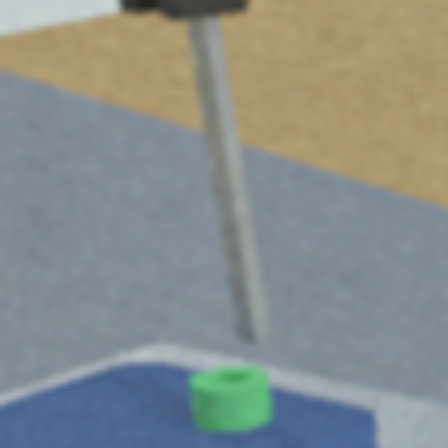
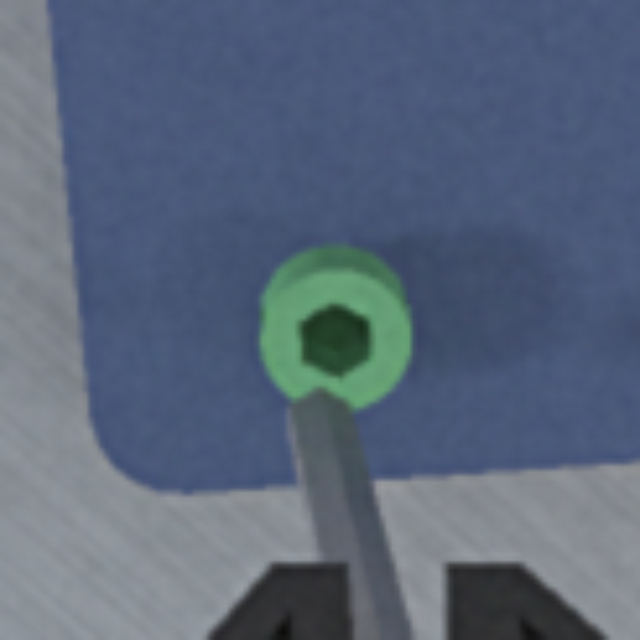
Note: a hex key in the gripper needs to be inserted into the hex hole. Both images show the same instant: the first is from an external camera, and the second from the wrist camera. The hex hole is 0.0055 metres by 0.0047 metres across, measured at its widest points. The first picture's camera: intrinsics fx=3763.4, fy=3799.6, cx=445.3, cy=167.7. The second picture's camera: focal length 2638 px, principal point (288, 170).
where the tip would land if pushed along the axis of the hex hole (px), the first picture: (257, 371)
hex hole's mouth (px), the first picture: (229, 377)
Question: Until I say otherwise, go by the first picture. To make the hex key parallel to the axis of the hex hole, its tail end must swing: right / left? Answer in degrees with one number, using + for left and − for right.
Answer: -4
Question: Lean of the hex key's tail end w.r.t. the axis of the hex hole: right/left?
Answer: left
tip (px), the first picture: (254, 338)
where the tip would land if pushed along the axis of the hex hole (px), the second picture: (318, 394)
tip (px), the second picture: (319, 418)
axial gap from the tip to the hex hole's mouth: 4.5 mm
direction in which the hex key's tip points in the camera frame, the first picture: [0.15, 0.97, 0.21]
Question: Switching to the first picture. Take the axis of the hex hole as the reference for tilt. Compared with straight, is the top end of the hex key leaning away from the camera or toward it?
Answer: Away
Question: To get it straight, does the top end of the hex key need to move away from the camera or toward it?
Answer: Toward
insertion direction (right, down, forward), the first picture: [0.08, 0.97, 0.24]
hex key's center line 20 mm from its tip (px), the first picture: (229, 186)
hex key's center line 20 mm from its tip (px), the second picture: (345, 530)
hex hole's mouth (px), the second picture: (336, 341)
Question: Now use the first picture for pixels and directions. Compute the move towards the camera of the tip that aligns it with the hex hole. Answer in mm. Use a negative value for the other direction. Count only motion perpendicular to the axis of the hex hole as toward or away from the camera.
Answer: 1.3
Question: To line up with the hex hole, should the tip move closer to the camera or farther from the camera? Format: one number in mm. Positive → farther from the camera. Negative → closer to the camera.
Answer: -1.3
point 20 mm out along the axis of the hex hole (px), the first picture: (214, 225)
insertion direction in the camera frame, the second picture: [0.00, -0.27, 0.96]
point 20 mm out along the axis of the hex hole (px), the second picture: (342, 453)
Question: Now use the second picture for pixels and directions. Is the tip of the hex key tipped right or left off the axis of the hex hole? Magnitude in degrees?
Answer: 4 deg left
